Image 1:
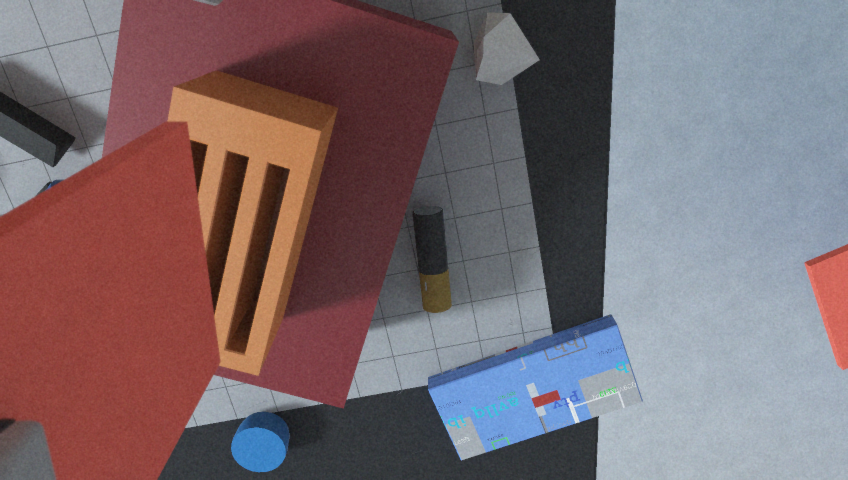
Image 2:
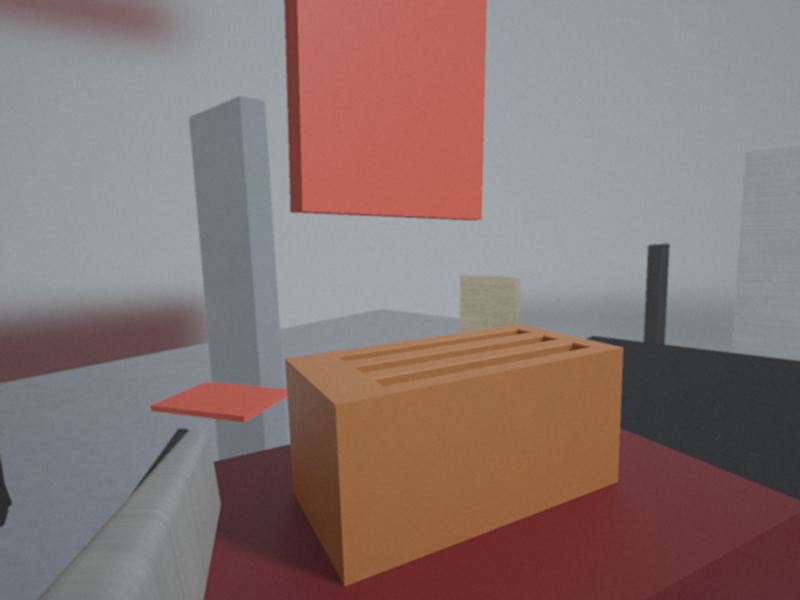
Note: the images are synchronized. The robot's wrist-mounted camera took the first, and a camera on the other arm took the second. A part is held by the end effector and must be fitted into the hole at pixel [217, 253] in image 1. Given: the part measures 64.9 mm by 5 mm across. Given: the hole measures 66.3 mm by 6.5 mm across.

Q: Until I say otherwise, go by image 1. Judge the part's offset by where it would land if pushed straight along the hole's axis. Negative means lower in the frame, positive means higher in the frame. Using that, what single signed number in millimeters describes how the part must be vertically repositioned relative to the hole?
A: -16.4 mm
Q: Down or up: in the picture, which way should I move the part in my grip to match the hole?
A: down
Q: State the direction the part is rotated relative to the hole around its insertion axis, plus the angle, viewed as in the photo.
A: counterclockwise, 17°
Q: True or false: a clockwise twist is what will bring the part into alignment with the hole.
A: True
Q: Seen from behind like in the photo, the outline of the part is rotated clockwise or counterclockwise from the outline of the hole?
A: counterclockwise
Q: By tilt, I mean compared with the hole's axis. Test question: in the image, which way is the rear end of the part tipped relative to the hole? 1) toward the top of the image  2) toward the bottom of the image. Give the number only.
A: 2
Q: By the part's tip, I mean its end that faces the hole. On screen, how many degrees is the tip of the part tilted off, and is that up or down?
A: 2°, up
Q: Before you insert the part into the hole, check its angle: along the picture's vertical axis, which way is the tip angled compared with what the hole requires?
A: Up
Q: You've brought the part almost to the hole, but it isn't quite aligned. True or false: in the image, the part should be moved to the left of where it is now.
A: True
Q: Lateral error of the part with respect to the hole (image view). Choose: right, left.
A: Right
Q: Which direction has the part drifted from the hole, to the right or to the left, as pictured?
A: It has drifted to the right.
